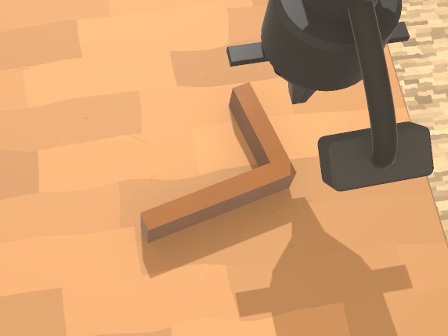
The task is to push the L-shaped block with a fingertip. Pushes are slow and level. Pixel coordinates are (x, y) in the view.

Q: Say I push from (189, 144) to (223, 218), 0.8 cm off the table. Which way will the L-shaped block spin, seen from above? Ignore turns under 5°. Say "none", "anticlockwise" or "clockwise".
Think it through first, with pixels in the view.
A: In the view, it goes mostly down.
The center of mass is at (232, 173). Projected to the push's height, it's at (231, 177).
The push's line passes left of the center of mass.
Pushing down, left of the center of mass, turns it counterclockwise.
Answer: anticlockwise
